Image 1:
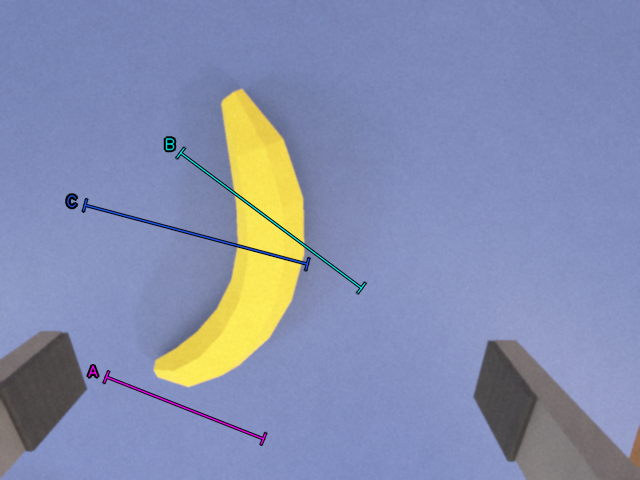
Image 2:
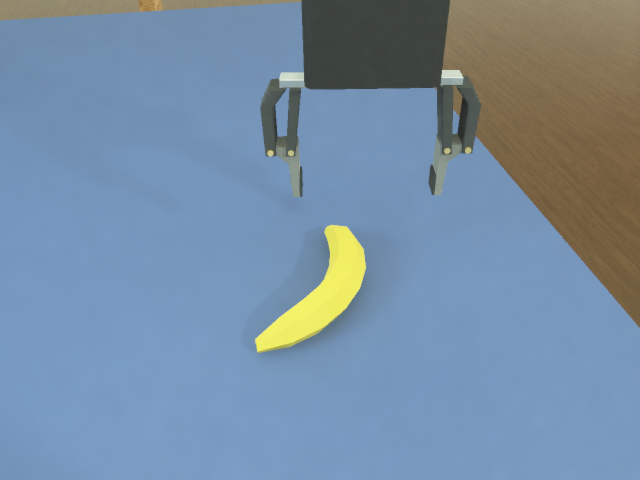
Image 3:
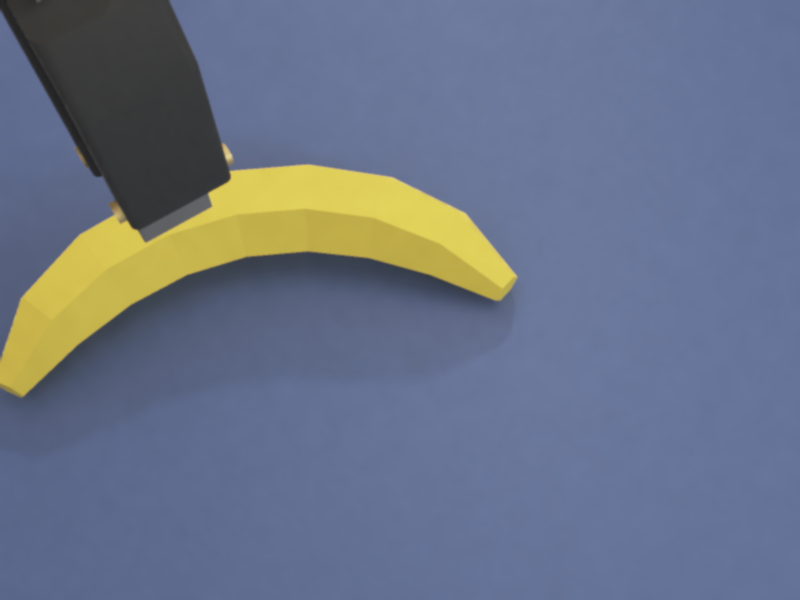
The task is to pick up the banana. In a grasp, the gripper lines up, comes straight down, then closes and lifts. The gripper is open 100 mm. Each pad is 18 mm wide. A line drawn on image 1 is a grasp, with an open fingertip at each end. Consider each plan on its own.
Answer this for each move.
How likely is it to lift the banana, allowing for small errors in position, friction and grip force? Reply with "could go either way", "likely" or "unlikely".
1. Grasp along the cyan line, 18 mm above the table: unlikely
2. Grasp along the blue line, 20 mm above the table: unlikely
